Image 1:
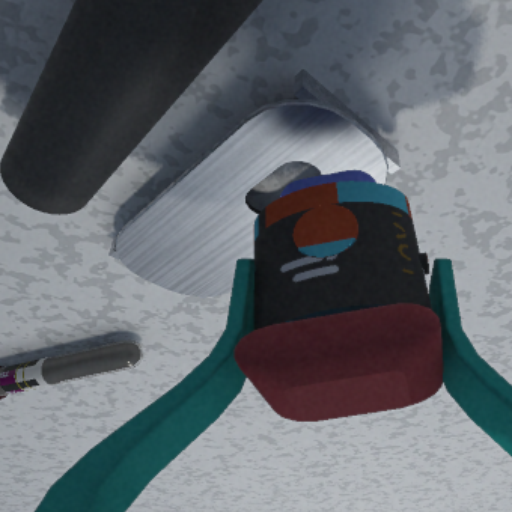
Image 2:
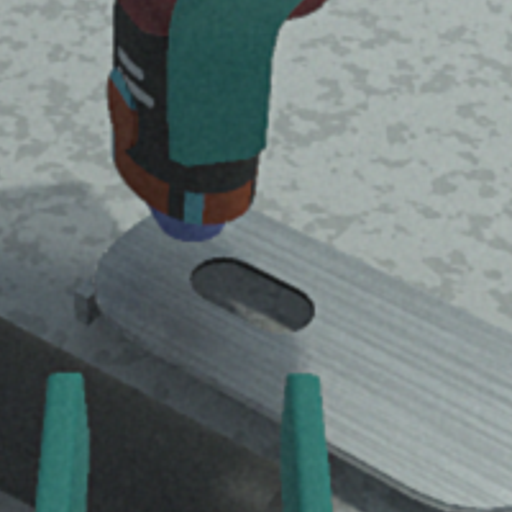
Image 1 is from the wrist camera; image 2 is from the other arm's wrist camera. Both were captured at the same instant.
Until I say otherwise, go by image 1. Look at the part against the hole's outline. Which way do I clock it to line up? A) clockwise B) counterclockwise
B
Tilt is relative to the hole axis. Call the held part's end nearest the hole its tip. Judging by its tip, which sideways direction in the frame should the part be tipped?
Right
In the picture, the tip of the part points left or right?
left
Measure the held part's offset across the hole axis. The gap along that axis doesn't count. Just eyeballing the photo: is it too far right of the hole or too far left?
It's too far right.
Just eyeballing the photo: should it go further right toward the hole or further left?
It should go further left.
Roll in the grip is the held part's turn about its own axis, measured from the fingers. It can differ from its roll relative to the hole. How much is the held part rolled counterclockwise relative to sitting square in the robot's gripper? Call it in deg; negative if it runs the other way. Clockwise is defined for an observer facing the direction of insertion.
10
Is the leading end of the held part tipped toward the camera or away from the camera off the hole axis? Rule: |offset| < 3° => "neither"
neither
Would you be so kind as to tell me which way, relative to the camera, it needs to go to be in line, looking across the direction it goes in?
Away from the camera
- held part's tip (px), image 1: (328, 191)
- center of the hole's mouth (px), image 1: (283, 190)
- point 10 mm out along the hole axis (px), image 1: (282, 219)
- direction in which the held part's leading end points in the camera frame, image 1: [-0.09, -0.81, 0.58]
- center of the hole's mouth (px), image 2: (252, 294)
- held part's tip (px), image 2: (179, 205)
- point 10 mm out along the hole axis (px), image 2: (256, 250)
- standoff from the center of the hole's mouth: 12 mm
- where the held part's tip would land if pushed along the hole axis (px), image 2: (177, 255)
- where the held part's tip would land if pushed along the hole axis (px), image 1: (327, 157)
